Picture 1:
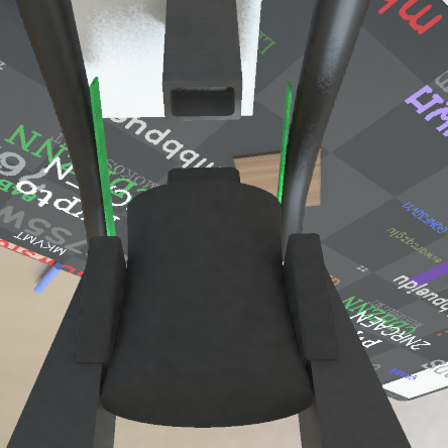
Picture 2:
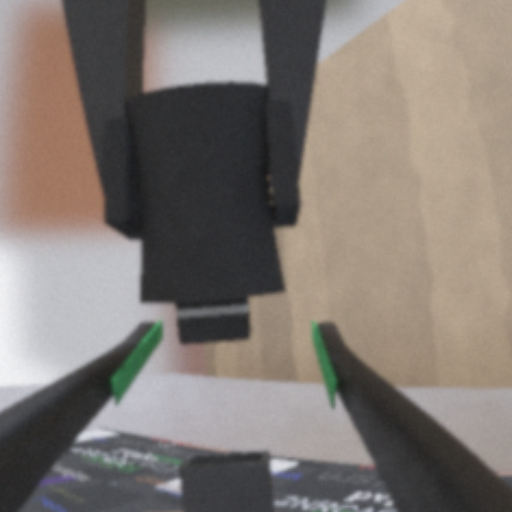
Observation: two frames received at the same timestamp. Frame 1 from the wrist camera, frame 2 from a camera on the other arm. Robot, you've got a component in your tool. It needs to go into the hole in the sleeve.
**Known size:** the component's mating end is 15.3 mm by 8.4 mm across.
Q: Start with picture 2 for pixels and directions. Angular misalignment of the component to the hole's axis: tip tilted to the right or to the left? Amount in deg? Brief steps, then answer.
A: Tip at (216, 339)
50 mm back along its center line: (197, 107)
If it were straight, that would be at (203, 122)
The difference has a component of 4.9 px to the left
At about 4.44 px/mm, that's 4.9 / 4.44 = 1.1 mm
Its back end leans asin(1.1 / 50) = 1° that way, so its tip points to the right
So: Right, 1°
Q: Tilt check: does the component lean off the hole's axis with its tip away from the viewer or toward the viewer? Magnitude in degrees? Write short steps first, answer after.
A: If it were straight, the component would be seen about 90° from end-on
It's seen about 79° from end-on
Its back end leans 90 - 79 = 11° toward the viewer, so its tip points away from the viewer
So: Away, 11°
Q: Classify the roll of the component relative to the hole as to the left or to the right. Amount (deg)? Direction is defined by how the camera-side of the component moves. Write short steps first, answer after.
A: Across its tip, its midline runs from (182, 341) to (249, 336)
Matched to the hole, that would run from (182, 341) to (249, 336)
So it's rolled about 0°
So: 0°
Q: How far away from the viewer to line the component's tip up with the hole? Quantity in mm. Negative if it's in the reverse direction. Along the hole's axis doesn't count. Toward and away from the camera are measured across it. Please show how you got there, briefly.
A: Picture 2: tip at (216, 339), hole at (225, 458)
Picture 1: tip at (203, 182), hole at (202, 102)
Let g be the gap along the axis, d the offset away from picture 2's camera, and s the offset to the right in picture 2
s ≈ 0.1 mm
In picture 2 it looks 25.5 mm out along the axis: 0.97 g + 0.23 d = 25.5
In picture 1 it looks 17.0 mm out along the axis: 0.64 g + 0.76 d + 0.09 s = 17.0
Solving: g = 26.2 mm, d = 0.3 mm
So: -0.3
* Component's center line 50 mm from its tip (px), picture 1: (206, 382)
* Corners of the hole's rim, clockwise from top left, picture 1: (169, 87), (235, 86), (234, 115), (171, 116)
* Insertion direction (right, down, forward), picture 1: [-0.01, -0.80, 0.60]
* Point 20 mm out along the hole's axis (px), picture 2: (217, 367)
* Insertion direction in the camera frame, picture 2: [0.08, 0.99, -0.13]
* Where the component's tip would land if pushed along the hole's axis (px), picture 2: (226, 458)
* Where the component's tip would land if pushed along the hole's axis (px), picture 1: (202, 102)
